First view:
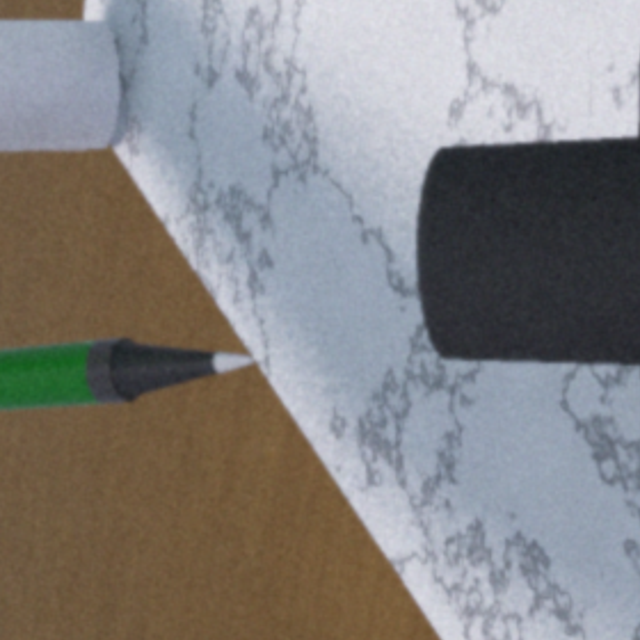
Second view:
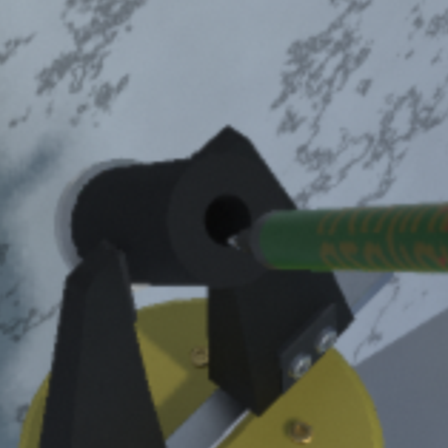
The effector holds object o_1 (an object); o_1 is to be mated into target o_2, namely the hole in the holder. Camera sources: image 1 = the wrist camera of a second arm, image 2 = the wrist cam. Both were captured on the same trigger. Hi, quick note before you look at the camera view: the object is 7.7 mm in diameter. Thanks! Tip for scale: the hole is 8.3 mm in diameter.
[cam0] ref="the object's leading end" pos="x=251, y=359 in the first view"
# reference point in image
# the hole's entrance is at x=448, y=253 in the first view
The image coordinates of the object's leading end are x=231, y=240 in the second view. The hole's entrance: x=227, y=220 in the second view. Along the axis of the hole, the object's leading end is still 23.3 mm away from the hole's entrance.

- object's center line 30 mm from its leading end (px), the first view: x=36, y=377
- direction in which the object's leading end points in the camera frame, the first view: [0.79, -0.12, -0.60]
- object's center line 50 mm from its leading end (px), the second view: x=393, y=238
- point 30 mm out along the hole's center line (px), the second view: x=331, y=215
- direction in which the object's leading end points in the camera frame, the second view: [-0.24, 0.01, 0.97]
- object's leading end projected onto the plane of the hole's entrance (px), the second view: x=157, y=242
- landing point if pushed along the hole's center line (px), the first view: x=464, y=366

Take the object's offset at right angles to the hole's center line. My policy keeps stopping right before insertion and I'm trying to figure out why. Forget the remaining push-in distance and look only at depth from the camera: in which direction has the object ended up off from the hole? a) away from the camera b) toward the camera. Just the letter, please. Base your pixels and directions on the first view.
a

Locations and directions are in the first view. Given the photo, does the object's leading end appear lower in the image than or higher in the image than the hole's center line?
lower

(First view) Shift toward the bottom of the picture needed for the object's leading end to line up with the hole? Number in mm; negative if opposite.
-11.3

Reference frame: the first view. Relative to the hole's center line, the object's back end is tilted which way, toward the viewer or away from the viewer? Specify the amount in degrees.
away, 5°

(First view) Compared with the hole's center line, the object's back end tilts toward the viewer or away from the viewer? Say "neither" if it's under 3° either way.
away

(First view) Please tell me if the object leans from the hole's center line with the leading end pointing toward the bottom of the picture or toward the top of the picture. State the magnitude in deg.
up, 6°

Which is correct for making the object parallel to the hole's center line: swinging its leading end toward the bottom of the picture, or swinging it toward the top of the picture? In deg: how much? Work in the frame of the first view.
down, 6°

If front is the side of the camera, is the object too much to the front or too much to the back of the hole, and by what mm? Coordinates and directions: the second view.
Too much to the front, 12.3 mm.

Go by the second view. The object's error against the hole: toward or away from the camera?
Toward

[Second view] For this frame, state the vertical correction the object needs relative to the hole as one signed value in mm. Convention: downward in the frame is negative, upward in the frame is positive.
+3.1 mm
